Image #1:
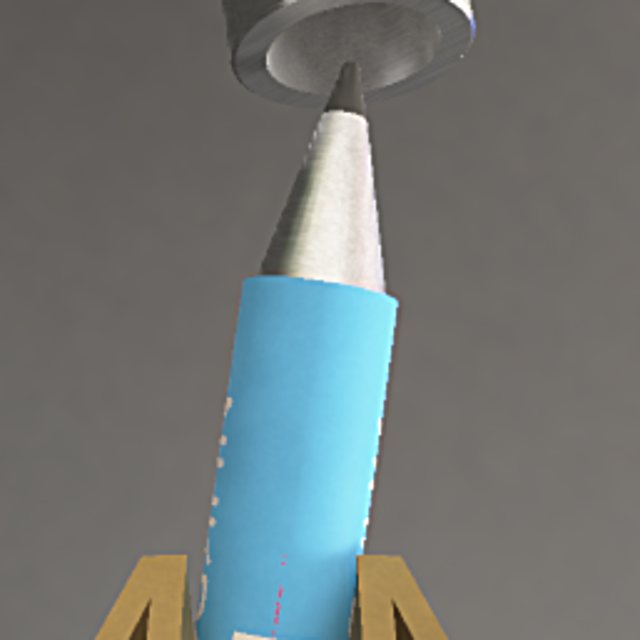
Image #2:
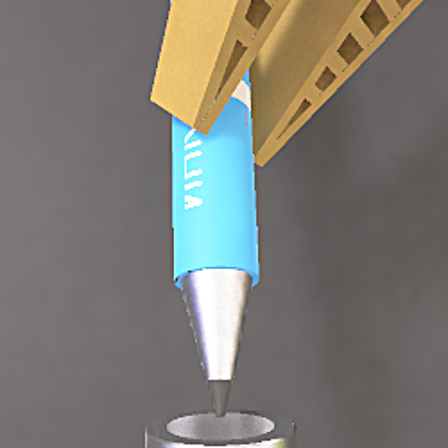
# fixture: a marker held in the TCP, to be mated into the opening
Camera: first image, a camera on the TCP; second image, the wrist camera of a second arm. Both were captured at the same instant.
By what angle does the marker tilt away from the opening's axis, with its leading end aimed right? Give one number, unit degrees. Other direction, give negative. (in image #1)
17

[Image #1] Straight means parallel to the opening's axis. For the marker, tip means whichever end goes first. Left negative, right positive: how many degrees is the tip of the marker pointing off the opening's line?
17°

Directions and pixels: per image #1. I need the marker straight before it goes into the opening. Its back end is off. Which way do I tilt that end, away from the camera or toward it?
Toward the camera.

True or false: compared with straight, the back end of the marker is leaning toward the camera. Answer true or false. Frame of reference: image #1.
false
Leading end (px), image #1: (351, 64)
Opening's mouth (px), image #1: (354, 51)
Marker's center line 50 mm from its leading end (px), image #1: (288, 520)
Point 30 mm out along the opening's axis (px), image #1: (401, 306)
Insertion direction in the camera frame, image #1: [-0.13, -0.98, 0.14]
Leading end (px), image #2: (220, 416)
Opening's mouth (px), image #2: (219, 425)
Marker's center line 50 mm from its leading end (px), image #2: (212, 168)
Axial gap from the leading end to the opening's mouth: 1.5 mm
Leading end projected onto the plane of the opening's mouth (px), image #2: (220, 424)
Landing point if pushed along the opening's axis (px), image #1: (349, 52)

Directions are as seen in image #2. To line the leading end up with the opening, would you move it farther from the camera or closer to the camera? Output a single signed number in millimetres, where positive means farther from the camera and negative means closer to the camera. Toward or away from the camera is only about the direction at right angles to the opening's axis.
-0.6
